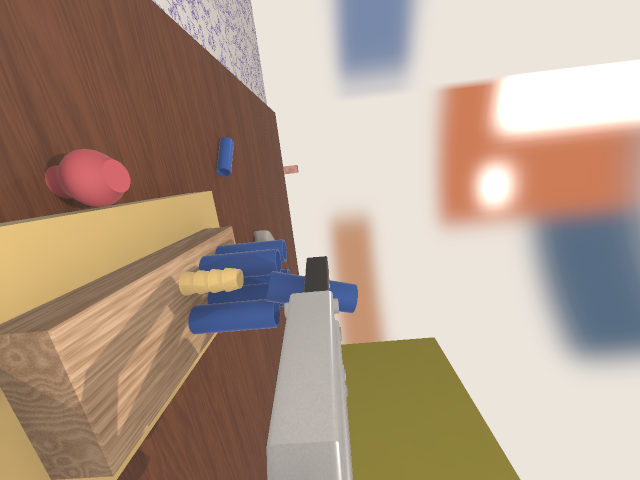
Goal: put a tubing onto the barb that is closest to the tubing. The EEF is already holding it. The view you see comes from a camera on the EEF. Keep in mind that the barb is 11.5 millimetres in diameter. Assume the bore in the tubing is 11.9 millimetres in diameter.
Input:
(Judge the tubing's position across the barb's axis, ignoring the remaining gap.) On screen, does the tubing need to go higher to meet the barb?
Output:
Yes
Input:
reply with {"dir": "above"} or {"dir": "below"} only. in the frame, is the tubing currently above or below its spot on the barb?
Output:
{"dir": "below"}
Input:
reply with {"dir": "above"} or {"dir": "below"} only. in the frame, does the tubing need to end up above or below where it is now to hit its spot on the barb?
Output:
{"dir": "above"}
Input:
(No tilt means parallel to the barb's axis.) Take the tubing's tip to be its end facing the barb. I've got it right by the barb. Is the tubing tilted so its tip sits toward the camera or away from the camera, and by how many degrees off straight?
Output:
Tip toward the camera, 13°
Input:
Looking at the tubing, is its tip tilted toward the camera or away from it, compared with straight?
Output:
toward
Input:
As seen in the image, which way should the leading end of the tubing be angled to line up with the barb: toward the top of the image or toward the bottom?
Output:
bottom
